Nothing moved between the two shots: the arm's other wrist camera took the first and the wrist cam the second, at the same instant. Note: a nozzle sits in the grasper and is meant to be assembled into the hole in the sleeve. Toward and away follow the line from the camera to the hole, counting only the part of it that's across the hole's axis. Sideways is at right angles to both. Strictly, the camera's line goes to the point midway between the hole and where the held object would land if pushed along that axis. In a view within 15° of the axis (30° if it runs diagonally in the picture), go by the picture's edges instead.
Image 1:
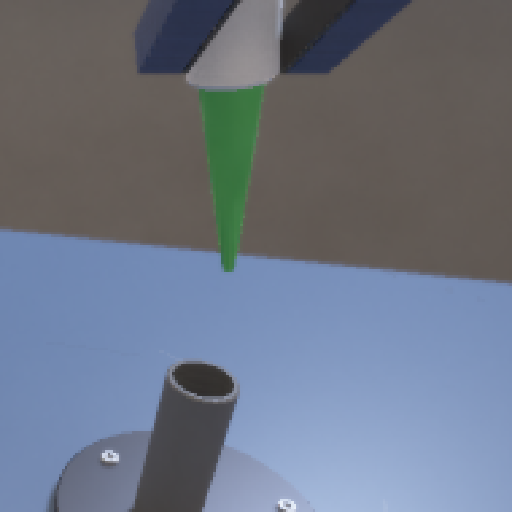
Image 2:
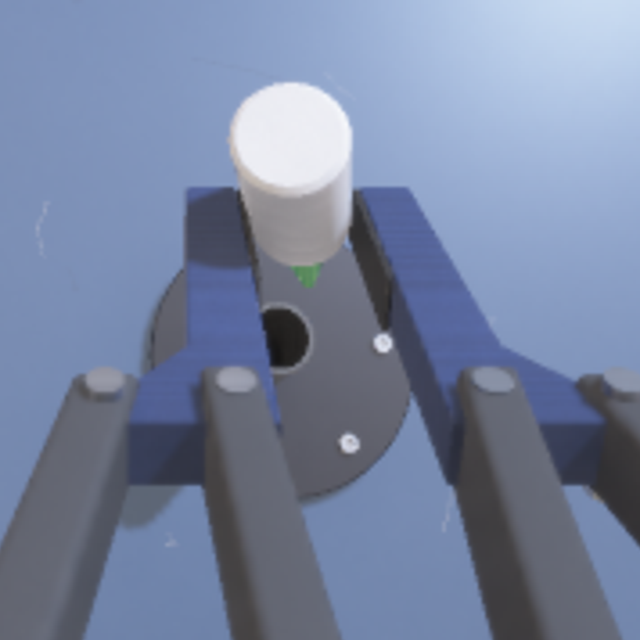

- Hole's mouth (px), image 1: [203, 379]
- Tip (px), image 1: [228, 270]
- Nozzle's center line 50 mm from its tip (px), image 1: [232, 28]
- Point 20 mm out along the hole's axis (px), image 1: [225, 302]
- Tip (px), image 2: [308, 282]
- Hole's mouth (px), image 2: [279, 337]
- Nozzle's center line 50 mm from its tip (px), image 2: [297, 200]
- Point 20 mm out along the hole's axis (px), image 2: [293, 325]
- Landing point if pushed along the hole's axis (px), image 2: [291, 299]
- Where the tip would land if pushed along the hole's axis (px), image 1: [204, 357]
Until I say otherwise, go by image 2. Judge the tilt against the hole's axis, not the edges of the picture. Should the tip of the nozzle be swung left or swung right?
It should be swung left.
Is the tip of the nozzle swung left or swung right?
It's swung right.
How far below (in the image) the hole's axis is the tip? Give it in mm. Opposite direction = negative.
-8
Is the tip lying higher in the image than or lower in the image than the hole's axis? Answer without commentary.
Higher
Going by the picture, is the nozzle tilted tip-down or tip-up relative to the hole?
tip-down
